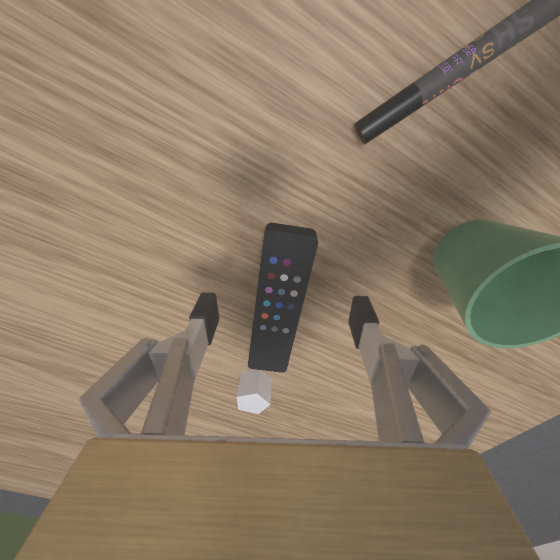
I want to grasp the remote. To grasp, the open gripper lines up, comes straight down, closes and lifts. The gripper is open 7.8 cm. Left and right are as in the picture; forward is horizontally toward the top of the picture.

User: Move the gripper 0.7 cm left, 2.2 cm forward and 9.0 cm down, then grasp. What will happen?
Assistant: A finger catches its edge, and pushes it aside.

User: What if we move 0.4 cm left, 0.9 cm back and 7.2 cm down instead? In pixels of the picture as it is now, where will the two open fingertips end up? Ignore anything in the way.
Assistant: (234, 262) and (327, 264)

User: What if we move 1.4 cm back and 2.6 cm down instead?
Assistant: (228, 299) and (340, 301)
